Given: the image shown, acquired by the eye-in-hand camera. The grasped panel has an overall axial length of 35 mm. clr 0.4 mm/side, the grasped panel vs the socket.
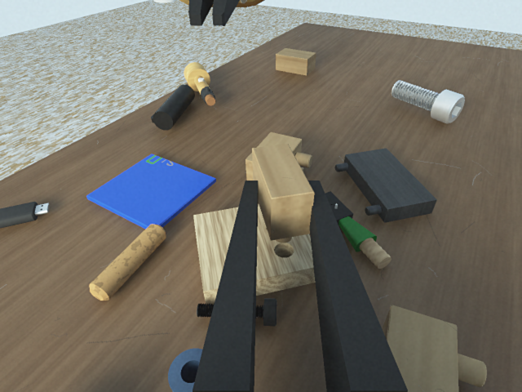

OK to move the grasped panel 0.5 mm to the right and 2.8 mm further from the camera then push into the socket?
Not yet. That move goes the wrong way. Shift the grasped panel 0.5 mm to the right and 2.8 mm nearer to the camera. Then slide it straight in.
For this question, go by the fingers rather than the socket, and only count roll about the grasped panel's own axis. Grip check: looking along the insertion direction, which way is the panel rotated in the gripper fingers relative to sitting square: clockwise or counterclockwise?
Counterclockwise
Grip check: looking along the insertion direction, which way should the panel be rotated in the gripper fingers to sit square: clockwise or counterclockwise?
Clockwise
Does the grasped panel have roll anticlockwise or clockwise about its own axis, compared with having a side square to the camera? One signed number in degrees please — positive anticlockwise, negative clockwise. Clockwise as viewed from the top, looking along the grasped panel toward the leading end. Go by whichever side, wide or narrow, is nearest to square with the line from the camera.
+16
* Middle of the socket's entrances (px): (279, 238)
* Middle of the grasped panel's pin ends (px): (278, 225)
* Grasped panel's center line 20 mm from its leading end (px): (279, 195)
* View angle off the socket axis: 43°
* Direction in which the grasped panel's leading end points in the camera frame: [0.00, 0.77, 0.64]
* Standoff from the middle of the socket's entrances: 6.2 mm
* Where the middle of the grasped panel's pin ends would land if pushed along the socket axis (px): (278, 234)
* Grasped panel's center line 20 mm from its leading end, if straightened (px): (279, 195)
